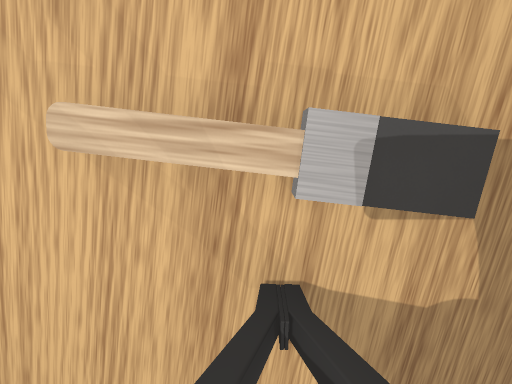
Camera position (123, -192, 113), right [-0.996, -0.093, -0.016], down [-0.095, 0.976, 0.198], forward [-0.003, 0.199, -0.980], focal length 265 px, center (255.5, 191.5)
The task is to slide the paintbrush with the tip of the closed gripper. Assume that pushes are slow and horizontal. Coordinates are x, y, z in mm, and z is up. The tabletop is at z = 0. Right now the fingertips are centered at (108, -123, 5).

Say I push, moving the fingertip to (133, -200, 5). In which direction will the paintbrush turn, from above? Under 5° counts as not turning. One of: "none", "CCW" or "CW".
CW
